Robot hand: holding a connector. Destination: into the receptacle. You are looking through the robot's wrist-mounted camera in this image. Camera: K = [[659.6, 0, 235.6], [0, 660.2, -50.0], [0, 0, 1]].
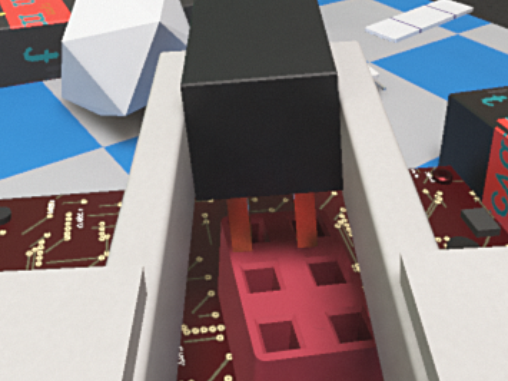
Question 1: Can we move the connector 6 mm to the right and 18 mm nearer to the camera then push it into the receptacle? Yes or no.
No. Tilt the connector's back end 8° to the right and 5° further from the camera, pivoting on its lower end. Twist it 11° anticlockwise, as seen from its back end. Then make that move, and slide it straight in.
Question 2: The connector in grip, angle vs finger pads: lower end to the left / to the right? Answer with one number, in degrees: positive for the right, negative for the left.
1
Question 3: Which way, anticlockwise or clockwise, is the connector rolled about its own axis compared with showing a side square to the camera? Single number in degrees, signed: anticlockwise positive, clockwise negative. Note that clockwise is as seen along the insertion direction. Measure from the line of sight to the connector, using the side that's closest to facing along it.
-1
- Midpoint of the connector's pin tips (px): [271, 197]
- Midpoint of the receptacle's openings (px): [295, 273]
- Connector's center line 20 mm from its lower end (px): [263, 113]
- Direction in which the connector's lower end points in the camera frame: [0.09, 0.94, 0.33]
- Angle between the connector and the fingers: 88°
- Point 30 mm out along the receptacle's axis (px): [308, 122]
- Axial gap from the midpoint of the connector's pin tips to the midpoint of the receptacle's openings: 2 mm
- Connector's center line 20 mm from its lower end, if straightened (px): [278, 109]
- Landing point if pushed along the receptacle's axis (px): [271, 207]
